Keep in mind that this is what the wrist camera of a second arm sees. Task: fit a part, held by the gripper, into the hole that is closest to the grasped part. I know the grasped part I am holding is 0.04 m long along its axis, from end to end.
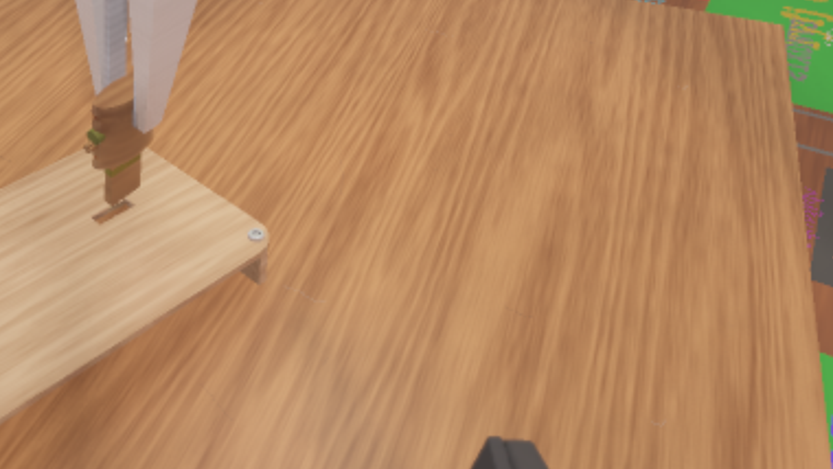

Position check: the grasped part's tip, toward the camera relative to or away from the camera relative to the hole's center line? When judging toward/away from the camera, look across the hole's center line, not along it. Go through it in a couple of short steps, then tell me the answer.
Tip at x=122, y=194, hole at x=112, y=211
Gap along the axis ≈ 10.4 mm
Pushed straight in, it lands at x=124, y=221
Its miss has a component of 11.4 px toward the camera
Scale that way ≈ 2.09 px/mm
Offset = 11.4 / 2.09 = 5.5 mm
Answer: Toward
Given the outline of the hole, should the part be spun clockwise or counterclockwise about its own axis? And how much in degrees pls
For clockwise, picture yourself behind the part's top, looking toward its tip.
Clockwise, 5 degrees
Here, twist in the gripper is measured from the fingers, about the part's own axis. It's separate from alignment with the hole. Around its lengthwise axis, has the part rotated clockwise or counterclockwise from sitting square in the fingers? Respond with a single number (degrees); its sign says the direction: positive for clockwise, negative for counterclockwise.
0
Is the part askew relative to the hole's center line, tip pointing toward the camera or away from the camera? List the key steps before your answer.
If it were straight, the part would be seen about 52° from end-on
It's seen about 43° from end-on
Its top leans 52 - 43 = 9° toward the camera, so its tip points away from the camera
Answer: Away
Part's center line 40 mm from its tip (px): x=125, y=88
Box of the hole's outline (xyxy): [90, 198, 134, 224]
